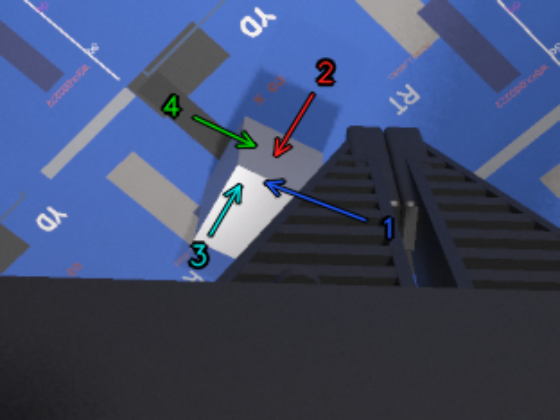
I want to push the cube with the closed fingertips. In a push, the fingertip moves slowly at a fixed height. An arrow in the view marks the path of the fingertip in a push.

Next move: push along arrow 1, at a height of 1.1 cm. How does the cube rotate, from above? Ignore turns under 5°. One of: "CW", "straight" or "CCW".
straight
